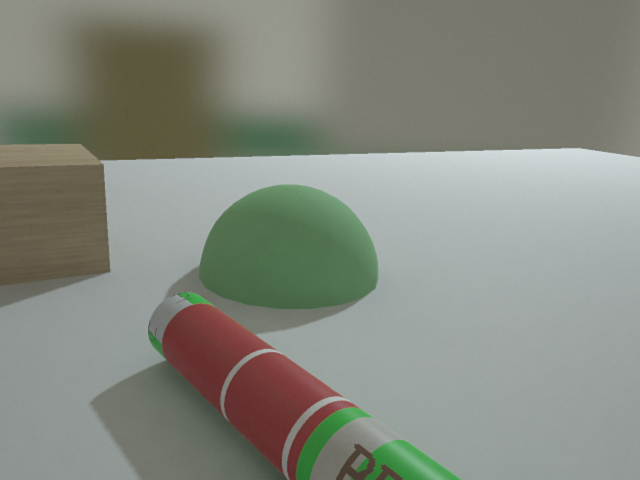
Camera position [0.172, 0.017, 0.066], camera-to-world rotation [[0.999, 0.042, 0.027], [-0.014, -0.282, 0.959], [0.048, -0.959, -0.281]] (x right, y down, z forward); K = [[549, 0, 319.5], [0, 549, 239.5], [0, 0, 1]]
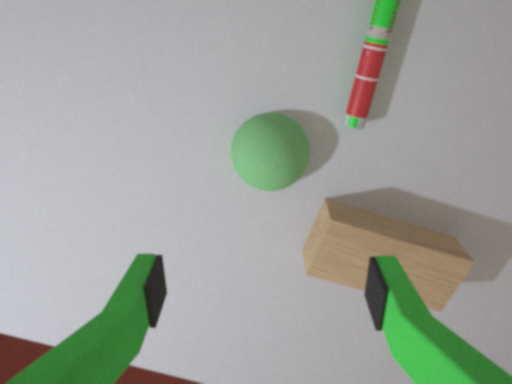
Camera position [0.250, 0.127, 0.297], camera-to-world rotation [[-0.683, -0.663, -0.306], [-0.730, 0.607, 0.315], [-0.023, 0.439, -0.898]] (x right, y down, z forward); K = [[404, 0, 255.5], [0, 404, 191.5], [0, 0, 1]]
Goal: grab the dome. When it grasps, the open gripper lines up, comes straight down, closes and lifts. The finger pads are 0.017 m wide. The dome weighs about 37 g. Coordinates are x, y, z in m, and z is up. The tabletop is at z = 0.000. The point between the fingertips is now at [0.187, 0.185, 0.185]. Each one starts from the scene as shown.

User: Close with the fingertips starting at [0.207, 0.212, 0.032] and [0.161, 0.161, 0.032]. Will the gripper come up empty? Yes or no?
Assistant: Yes

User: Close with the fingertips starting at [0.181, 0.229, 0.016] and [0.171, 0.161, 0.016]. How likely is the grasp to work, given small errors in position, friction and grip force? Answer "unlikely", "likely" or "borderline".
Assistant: borderline
